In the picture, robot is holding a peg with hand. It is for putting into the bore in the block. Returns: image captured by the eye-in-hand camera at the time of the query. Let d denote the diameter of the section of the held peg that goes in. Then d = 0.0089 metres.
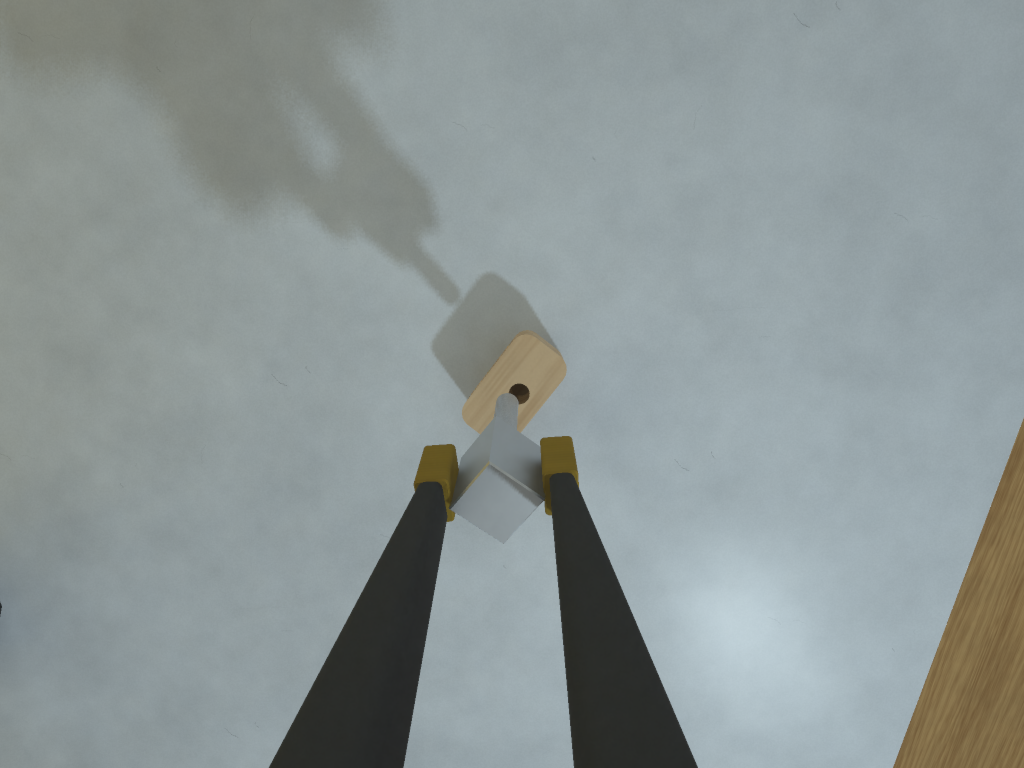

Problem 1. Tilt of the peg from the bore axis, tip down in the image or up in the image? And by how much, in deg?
Up, 12°
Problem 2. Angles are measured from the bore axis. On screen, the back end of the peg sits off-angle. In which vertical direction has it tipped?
Down
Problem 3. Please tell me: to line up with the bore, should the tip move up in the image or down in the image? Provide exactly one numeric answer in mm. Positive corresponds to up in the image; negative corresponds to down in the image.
0
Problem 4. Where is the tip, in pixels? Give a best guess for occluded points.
x=507, y=402
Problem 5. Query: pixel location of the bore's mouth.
x=519, y=393
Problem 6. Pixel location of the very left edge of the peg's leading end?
x=498, y=402
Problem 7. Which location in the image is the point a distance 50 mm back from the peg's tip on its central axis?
x=500, y=464
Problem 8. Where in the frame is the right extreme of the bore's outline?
x=529, y=394
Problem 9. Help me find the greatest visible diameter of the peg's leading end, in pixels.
18 px
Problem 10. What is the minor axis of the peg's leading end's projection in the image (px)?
16 px
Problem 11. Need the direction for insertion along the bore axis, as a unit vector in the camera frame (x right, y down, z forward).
[0.04, -0.16, 0.99]
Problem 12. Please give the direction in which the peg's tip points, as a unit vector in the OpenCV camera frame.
[0.03, -0.36, 0.93]
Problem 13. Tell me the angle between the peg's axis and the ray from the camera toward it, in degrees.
23°
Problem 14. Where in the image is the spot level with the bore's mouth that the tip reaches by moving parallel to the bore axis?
x=509, y=394
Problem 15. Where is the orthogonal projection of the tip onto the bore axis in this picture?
x=517, y=402
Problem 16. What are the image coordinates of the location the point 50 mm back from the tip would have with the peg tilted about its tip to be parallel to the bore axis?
x=499, y=433
